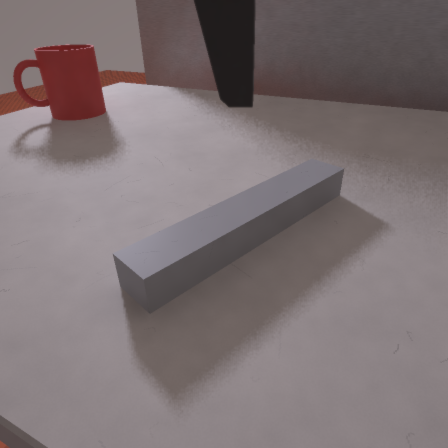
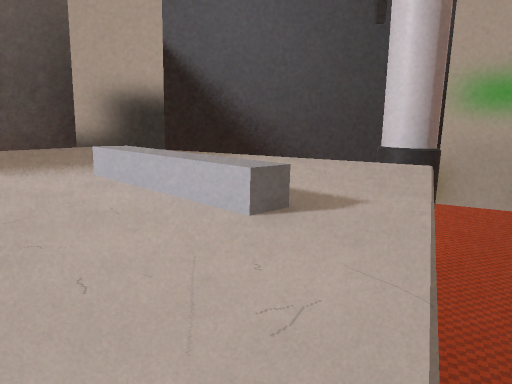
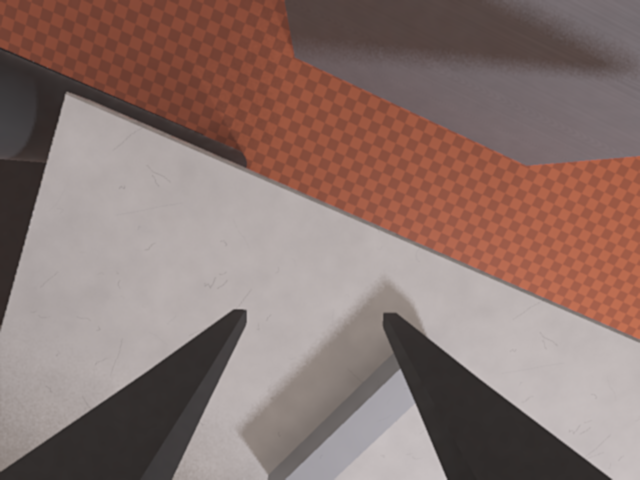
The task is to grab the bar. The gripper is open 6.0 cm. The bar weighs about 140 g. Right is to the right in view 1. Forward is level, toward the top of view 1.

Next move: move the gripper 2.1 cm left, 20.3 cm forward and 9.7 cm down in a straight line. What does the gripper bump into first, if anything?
Nothing
